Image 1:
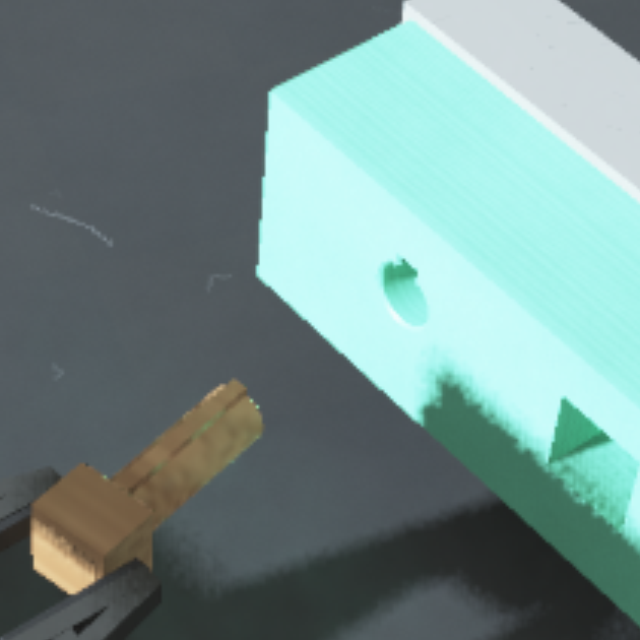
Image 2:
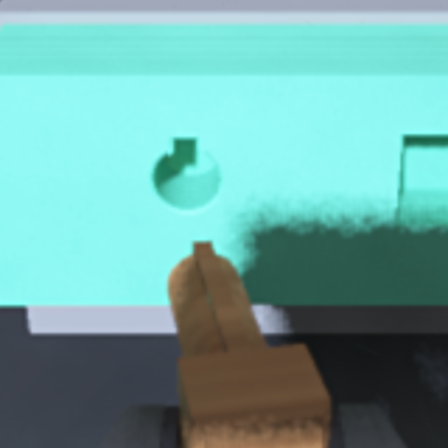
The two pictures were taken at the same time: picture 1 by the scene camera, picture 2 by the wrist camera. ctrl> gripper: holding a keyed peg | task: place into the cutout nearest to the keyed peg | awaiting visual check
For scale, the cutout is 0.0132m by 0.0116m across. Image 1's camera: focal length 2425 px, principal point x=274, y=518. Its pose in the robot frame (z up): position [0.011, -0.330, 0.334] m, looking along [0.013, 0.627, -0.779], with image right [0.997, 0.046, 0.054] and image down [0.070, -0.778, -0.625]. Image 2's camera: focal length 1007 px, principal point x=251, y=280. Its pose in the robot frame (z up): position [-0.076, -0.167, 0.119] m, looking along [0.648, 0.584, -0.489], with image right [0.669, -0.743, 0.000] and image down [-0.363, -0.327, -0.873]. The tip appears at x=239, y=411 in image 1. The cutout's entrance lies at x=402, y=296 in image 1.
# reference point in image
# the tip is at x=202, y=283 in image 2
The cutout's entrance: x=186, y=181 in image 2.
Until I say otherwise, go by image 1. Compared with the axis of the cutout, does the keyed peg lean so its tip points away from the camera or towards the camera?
away

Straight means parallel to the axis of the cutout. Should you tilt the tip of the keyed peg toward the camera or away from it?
toward

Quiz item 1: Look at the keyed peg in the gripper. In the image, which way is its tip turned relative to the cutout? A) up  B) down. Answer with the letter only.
A

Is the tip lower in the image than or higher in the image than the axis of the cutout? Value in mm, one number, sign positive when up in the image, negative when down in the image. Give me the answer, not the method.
-2.9

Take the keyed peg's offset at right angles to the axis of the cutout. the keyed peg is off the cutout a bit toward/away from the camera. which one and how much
toward, 3.5 mm

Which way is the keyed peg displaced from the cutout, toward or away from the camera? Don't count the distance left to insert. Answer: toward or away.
toward

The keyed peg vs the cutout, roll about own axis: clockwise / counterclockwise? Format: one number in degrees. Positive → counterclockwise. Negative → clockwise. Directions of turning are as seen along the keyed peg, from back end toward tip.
0
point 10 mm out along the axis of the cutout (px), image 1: x=356, y=322
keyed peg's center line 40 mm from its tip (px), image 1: x=64, y=562
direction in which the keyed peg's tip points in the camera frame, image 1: [0.63, -0.58, 0.52]
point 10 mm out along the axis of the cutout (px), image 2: x=183, y=206
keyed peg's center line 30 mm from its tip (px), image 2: x=244, y=411
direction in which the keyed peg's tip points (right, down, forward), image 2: [-0.20, -0.47, 0.86]
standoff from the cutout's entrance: 37.7 mm
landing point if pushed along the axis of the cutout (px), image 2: x=212, y=173
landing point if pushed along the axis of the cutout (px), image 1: x=421, y=306

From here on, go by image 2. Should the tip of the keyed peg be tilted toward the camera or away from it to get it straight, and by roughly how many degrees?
Toward the camera, 2°
